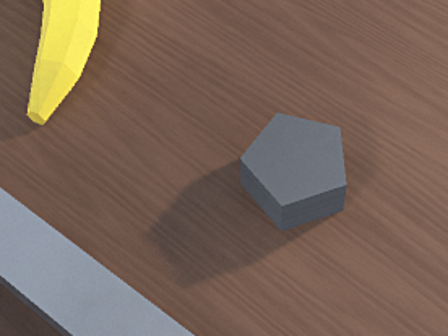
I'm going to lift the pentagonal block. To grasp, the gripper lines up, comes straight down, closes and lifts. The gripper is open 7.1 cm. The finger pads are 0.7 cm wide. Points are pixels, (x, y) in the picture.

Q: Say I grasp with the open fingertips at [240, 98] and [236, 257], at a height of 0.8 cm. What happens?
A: A finger catches its edge, and pushes it aside.
